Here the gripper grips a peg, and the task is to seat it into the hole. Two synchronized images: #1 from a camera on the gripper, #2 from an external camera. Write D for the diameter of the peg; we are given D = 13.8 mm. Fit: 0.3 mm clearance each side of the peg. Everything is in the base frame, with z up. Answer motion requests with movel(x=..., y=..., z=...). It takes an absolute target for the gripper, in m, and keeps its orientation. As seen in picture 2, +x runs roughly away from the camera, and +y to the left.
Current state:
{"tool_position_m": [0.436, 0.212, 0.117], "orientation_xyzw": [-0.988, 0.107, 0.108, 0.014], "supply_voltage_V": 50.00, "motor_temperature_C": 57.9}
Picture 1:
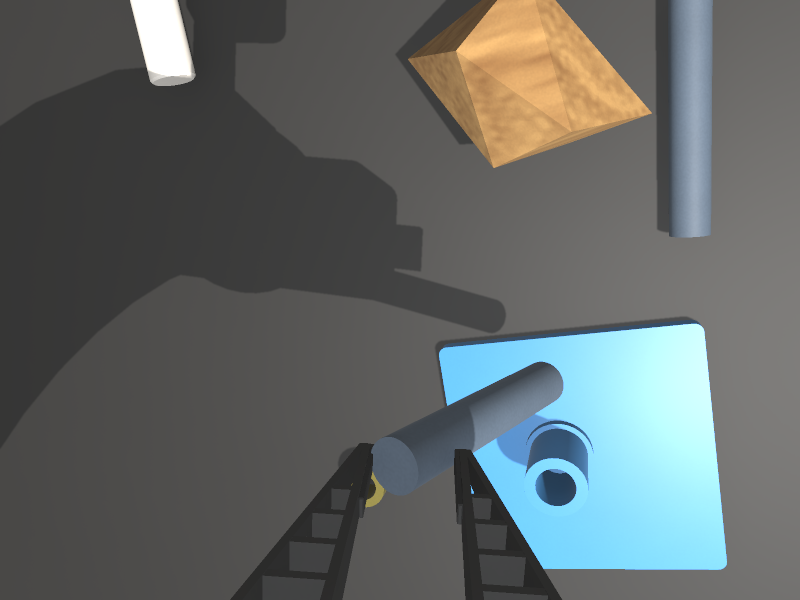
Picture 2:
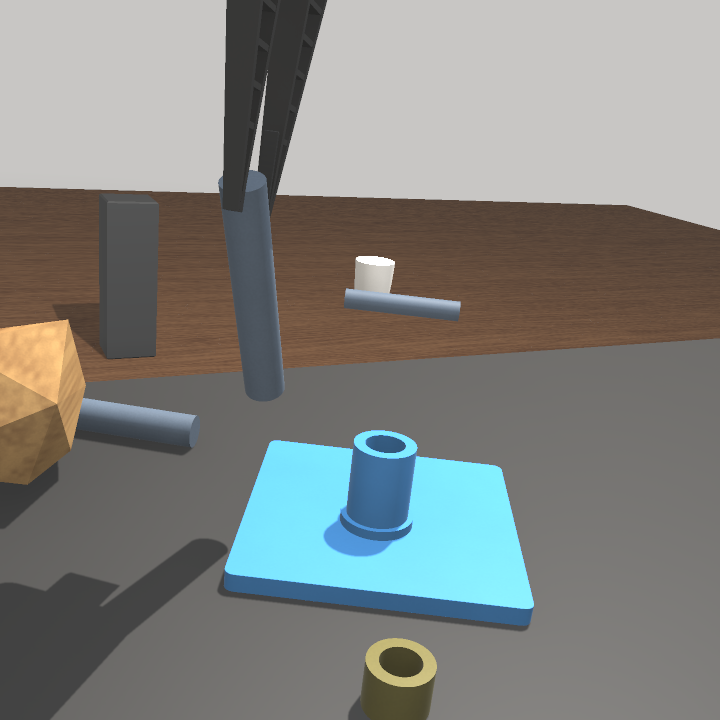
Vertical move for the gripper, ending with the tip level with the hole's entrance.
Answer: movel(x=0.436, y=0.212, z=0.102)
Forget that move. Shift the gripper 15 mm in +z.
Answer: movel(x=0.436, y=0.212, z=0.132)
